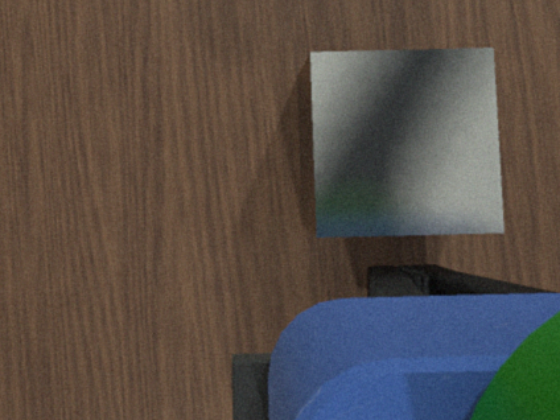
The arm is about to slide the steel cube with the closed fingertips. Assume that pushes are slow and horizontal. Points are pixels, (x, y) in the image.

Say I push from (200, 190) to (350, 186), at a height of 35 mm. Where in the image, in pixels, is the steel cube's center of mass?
(388, 145)

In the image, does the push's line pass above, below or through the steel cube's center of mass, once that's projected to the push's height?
Below it

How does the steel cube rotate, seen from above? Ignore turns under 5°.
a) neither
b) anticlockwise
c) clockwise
b
